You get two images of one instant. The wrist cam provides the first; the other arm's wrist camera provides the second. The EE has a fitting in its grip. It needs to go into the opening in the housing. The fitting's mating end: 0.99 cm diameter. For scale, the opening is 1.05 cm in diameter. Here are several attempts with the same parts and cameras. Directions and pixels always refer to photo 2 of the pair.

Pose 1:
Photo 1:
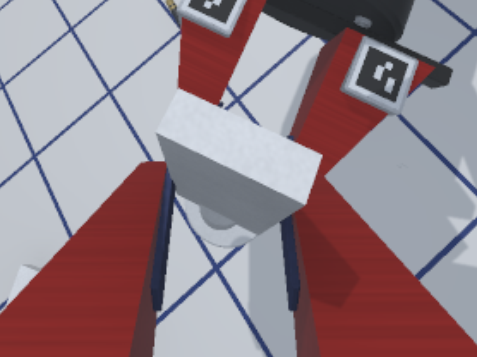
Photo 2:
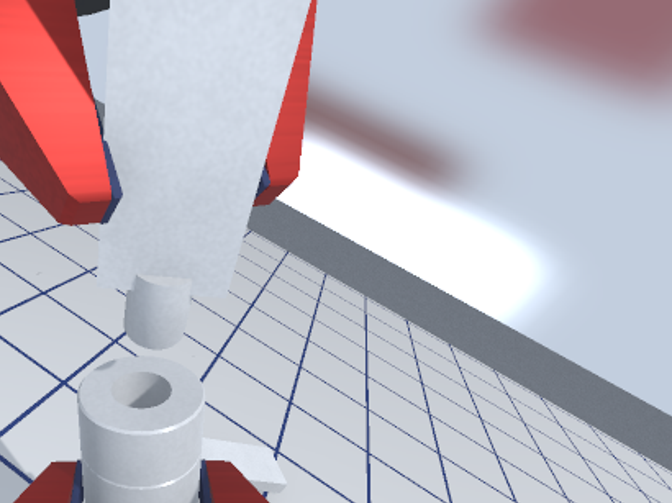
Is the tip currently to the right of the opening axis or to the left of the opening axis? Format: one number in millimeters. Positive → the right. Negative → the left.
2.0

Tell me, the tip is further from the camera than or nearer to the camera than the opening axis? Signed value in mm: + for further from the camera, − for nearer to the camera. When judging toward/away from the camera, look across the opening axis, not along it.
0.1

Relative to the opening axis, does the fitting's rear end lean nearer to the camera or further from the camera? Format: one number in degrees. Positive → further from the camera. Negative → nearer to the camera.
-16

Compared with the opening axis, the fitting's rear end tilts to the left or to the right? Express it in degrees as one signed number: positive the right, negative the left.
6
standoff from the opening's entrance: 11.9 mm

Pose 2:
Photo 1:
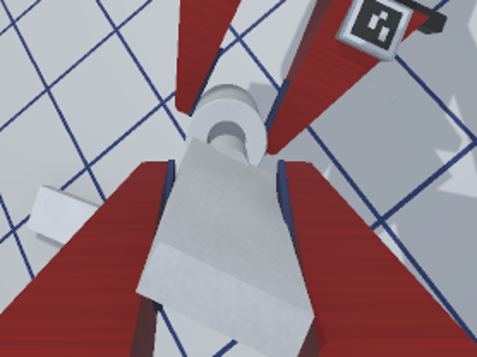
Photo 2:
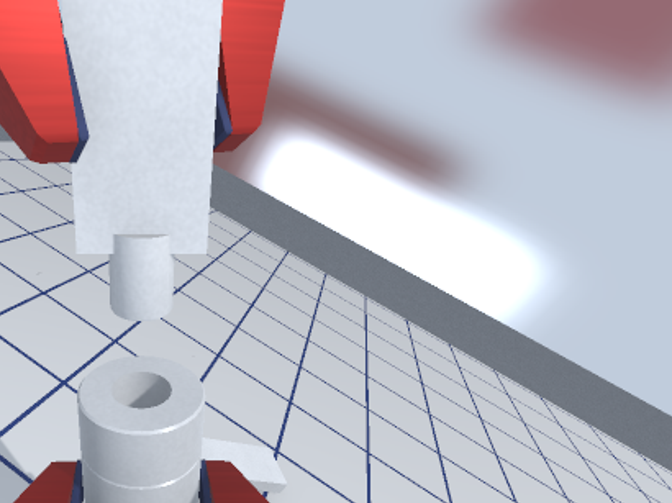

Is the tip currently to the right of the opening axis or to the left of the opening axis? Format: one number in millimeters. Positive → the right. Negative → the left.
0.0

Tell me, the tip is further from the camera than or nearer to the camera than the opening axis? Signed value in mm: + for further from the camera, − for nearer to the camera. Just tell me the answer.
0.0

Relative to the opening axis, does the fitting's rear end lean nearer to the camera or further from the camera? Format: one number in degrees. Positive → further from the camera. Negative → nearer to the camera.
0

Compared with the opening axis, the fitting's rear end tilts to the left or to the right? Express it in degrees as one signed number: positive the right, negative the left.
0
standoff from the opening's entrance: 15.7 mm
